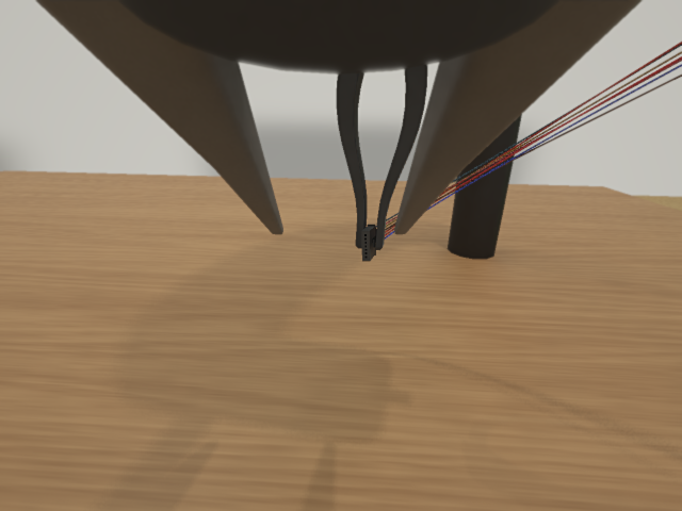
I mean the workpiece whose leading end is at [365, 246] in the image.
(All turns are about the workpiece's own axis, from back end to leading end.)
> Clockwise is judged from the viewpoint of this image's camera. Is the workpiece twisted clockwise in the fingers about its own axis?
No

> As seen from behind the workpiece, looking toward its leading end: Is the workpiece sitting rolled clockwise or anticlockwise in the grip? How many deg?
Clockwise, 5.3°
